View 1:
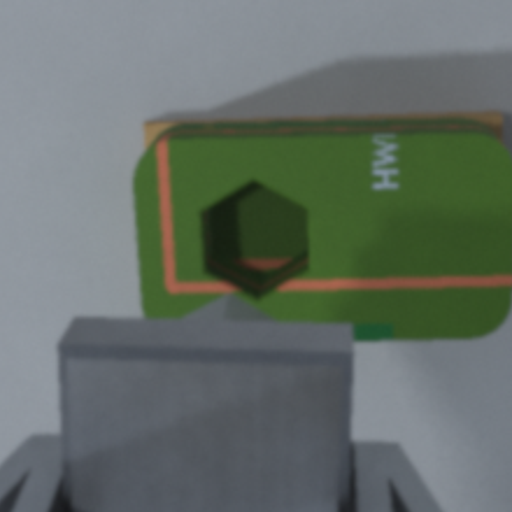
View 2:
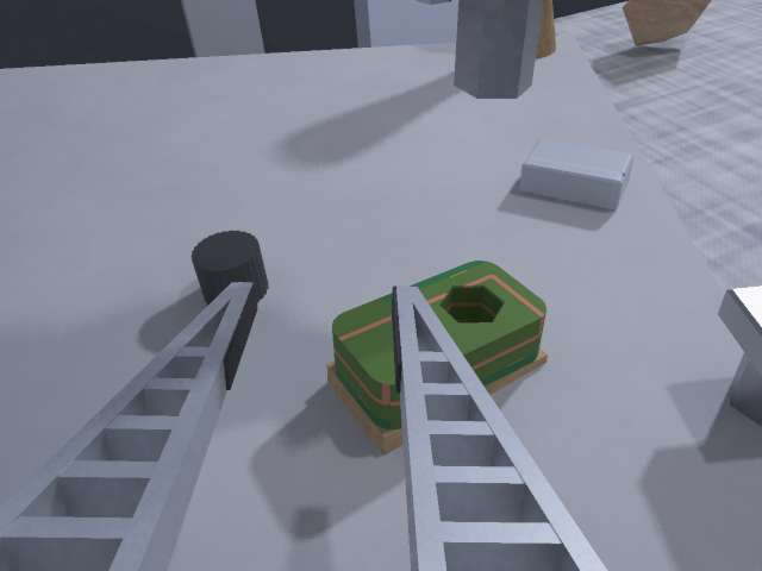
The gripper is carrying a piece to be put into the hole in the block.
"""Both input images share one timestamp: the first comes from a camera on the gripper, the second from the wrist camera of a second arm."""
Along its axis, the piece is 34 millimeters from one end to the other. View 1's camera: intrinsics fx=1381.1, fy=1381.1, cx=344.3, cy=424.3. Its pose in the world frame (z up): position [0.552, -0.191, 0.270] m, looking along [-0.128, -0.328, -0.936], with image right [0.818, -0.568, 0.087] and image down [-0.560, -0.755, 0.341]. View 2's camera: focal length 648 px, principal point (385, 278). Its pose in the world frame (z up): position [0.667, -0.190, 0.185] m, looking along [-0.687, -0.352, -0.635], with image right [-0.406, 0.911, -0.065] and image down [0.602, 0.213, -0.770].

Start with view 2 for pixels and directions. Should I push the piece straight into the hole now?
No. Turn the piece 3 degrees counterclockwise, as seen from its rear end. Then guide it straight in.

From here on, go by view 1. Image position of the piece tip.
(229, 371)

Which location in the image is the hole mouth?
(256, 241)

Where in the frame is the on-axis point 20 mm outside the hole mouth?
(250, 271)

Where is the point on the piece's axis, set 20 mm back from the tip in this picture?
(216, 434)

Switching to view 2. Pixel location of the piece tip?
(492, 85)

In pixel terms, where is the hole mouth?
(471, 303)

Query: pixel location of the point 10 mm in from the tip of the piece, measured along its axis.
(496, 42)

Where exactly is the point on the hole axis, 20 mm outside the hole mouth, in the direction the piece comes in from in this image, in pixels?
(476, 248)

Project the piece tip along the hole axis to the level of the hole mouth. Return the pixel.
(471, 302)

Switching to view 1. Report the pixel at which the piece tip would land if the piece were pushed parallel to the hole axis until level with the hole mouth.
(255, 242)
